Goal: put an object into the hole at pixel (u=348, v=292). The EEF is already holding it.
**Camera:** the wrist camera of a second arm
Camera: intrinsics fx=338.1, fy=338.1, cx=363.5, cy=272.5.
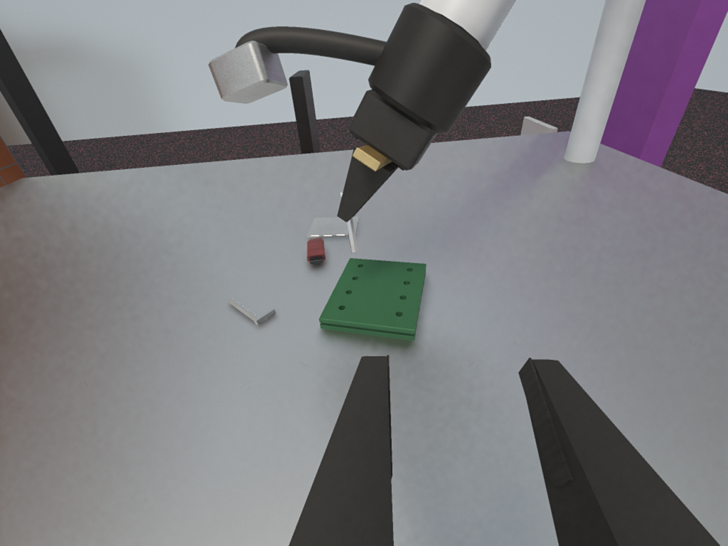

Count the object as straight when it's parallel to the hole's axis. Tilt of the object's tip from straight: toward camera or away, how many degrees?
Toward, 13°

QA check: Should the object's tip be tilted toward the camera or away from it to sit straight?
The tip should be tilted 13° away from the camera.

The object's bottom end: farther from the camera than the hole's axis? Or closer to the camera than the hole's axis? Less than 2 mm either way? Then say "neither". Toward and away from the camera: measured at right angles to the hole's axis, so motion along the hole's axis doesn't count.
closer

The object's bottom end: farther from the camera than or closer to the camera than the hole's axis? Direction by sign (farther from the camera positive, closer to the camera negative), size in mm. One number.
-5.2

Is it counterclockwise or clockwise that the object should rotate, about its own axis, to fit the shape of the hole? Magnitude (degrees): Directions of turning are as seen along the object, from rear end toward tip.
Unclear from this view: probably between 24° clockwise and 37° counterclockwise. A closer look or another angle would help.

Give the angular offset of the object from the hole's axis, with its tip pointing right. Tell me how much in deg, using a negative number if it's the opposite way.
3

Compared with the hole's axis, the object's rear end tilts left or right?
left

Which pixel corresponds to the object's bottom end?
[354, 252]

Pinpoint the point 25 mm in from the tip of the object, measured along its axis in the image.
[349, 222]

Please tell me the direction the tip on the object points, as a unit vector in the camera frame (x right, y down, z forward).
[0.14, 0.92, 0.37]

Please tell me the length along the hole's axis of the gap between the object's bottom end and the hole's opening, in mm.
44.9 mm

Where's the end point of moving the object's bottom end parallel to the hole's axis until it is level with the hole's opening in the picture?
[358, 294]
